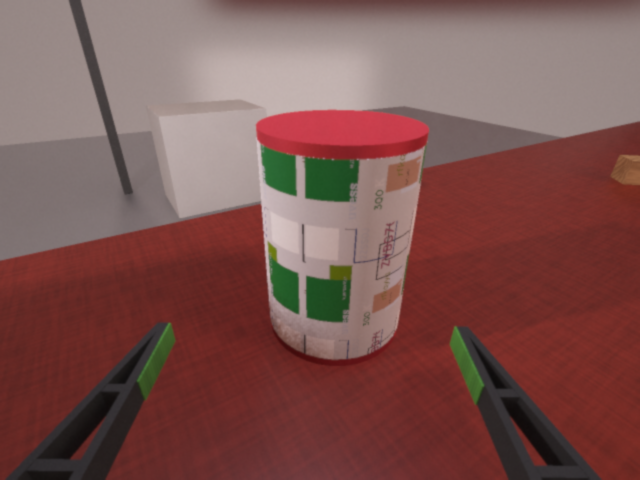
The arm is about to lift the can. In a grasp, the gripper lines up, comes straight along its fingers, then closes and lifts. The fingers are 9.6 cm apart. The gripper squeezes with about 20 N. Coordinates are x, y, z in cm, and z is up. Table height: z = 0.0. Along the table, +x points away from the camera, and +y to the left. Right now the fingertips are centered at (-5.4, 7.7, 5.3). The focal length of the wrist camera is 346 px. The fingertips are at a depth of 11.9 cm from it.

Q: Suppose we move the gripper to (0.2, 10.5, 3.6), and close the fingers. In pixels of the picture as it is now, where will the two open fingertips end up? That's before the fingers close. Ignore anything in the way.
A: (164, 277) and (353, 279)

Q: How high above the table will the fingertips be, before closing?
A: 3.6 cm

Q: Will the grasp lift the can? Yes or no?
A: No

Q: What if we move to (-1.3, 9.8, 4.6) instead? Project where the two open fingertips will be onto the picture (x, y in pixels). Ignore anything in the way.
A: (162, 278) and (372, 281)

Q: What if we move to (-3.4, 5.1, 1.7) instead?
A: (262, 360) and (477, 363)

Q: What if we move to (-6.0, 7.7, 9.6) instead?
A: (133, 229) and (491, 234)
